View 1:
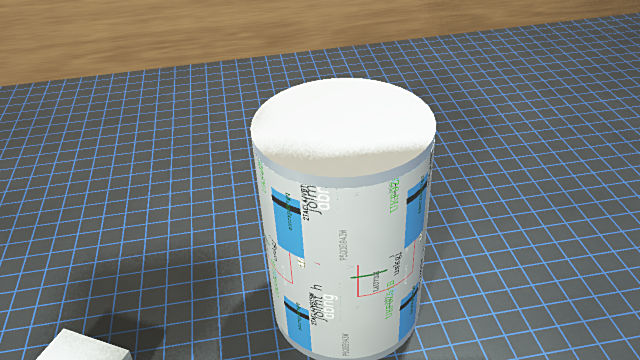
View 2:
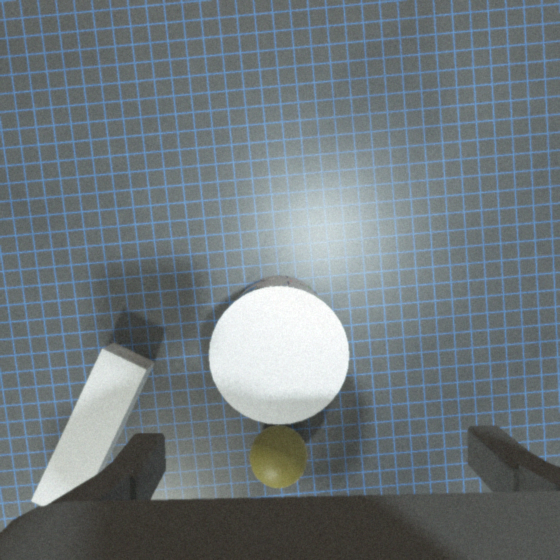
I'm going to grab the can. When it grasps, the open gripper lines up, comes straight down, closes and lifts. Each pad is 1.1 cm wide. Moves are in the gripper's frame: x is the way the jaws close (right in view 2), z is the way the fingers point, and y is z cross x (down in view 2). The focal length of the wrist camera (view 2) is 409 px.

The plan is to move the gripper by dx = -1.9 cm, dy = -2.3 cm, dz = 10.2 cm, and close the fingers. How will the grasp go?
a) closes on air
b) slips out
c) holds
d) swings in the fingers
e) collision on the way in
c

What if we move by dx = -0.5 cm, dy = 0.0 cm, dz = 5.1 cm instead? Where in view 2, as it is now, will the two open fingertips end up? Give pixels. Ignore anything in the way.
[187, 397] and [405, 392]

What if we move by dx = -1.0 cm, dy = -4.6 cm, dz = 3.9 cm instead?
[163, 300] and [400, 294]

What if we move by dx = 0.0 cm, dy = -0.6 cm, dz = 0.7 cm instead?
[170, 424] and [457, 417]

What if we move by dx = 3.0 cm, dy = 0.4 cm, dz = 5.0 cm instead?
[263, 405] and [482, 400]

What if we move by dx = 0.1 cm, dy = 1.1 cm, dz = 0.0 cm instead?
[169, 486] and [469, 479]

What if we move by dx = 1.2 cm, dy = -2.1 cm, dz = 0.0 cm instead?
[200, 388] and [505, 381]

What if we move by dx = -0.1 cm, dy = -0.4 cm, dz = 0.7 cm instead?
[167, 429] and [452, 423]

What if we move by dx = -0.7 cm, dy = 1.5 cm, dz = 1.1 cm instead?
[156, 480] and [433, 474]
